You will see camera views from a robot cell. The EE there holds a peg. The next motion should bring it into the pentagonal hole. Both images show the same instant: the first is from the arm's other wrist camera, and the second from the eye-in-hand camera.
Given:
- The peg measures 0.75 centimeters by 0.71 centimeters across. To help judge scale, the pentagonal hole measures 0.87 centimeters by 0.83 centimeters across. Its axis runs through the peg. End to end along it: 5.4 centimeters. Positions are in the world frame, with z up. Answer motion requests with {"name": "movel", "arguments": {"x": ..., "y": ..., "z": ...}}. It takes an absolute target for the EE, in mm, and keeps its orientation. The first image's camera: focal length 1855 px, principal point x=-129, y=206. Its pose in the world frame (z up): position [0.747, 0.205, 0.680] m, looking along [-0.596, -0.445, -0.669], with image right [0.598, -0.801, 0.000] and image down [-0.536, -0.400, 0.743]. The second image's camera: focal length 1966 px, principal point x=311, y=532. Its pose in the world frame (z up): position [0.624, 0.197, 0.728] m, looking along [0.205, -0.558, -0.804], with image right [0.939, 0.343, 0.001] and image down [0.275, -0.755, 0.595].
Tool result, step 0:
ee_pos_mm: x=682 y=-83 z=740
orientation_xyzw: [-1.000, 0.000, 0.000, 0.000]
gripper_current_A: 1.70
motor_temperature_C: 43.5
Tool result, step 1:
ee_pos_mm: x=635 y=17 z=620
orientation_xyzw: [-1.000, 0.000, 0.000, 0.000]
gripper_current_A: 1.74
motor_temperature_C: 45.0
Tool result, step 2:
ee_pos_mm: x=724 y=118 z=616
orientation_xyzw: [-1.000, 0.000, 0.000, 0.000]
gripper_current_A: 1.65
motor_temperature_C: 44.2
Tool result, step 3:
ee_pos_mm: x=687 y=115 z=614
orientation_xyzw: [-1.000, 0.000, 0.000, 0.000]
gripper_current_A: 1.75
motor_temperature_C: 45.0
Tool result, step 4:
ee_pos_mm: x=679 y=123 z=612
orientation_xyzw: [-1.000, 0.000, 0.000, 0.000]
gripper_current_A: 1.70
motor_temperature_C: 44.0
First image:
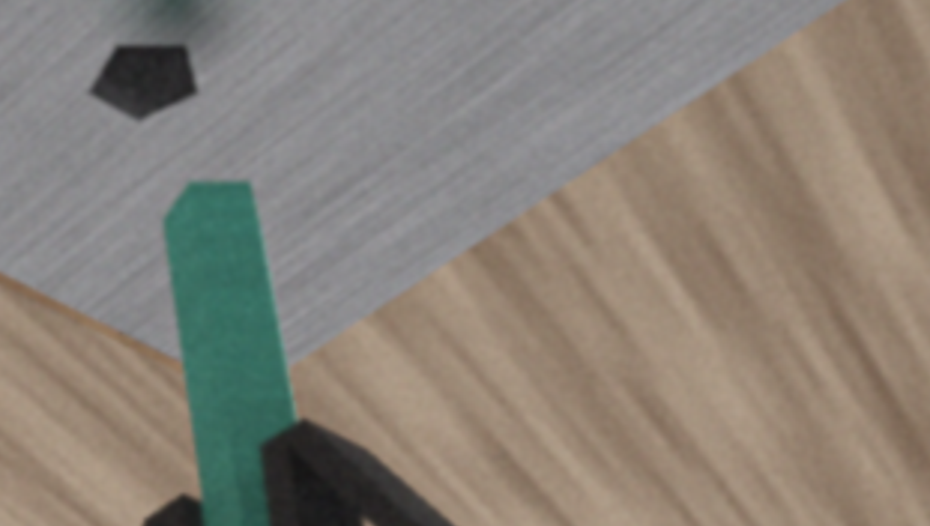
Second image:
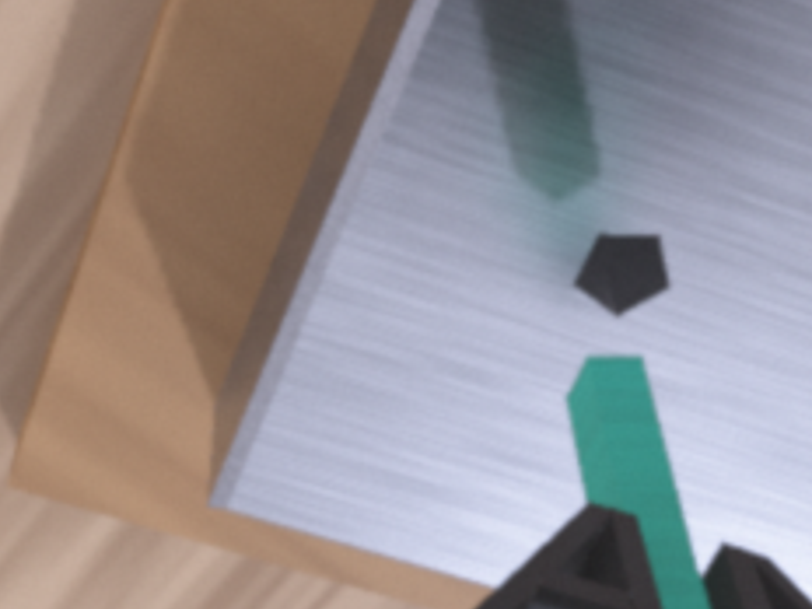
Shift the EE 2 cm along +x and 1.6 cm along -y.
{"name": "movel", "arguments": {"x": 699, "y": 107, "z": 612}}
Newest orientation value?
[-1.000, 0.000, 0.000, 0.000]
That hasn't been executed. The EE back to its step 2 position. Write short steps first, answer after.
Now at x=679 y=123 z=612
Move by x=45 y=-5 z=4
x: 679 + 45 = 724
y: 123 - 5 = 118
z: 612 + 4 = 616
Answer: {"name": "movel", "arguments": {"x": 724, "y": 118, "z": 616}}
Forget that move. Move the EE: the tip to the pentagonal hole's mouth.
{"name": "movel", "arguments": {"x": 679, "y": 129, "z": 602}}
